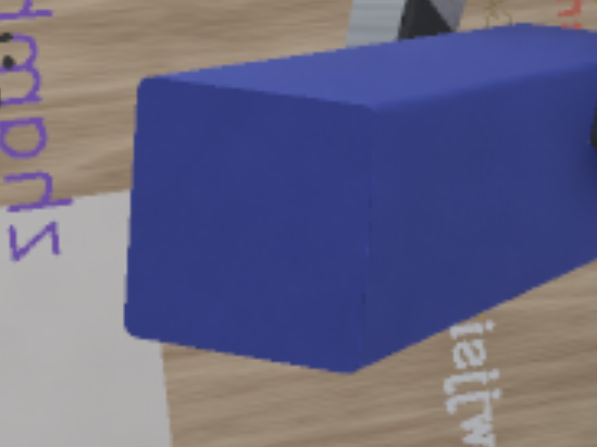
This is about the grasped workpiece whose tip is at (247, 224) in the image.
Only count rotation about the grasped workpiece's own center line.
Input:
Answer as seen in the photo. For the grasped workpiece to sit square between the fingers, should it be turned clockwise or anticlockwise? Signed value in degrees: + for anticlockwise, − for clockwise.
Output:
+6

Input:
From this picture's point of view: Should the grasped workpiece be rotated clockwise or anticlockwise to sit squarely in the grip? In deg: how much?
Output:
6° anticlockwise

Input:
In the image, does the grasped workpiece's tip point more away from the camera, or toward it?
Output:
Toward
